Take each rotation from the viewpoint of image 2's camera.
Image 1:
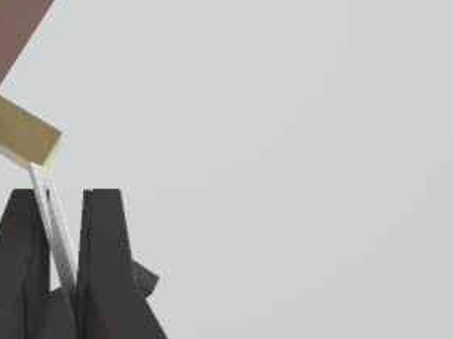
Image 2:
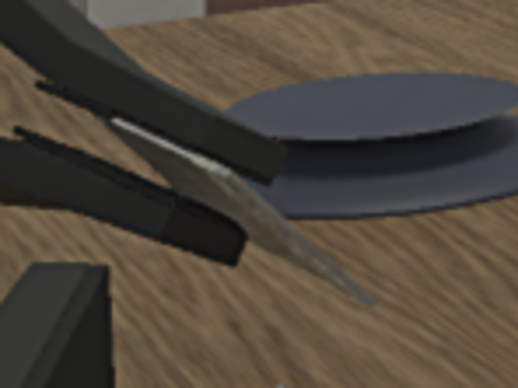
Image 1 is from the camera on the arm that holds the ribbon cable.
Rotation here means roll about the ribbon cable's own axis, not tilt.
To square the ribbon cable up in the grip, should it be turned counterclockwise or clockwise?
Counterclockwise
